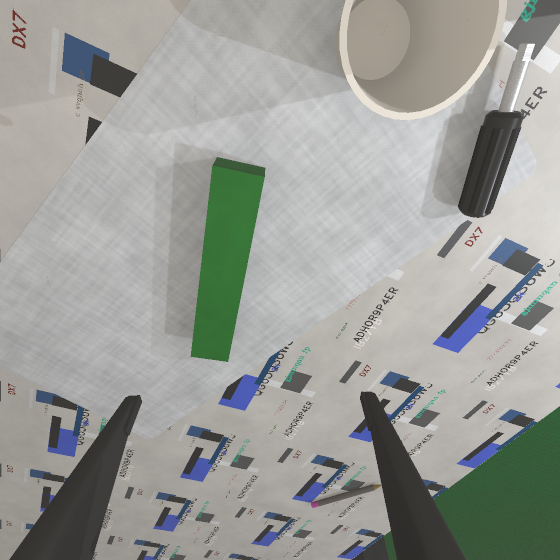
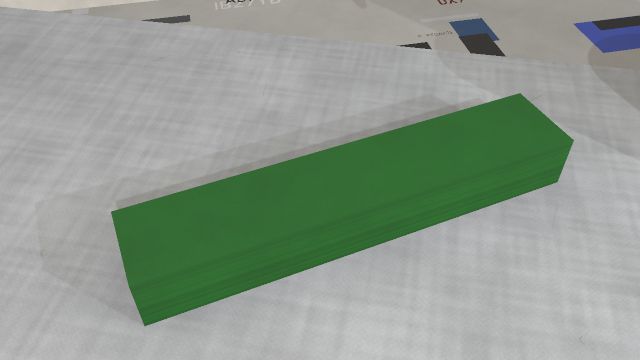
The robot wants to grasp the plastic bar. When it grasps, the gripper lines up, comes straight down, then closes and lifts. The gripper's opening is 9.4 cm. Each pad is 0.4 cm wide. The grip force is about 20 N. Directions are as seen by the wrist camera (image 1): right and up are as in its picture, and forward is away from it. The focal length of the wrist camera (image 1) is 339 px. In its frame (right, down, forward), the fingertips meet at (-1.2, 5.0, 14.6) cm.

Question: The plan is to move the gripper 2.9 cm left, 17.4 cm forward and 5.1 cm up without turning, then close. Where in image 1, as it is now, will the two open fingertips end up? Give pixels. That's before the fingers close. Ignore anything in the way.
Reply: (186, 279) and (286, 278)

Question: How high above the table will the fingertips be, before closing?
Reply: 1.2 cm

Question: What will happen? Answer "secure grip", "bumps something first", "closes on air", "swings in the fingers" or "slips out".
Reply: secure grip
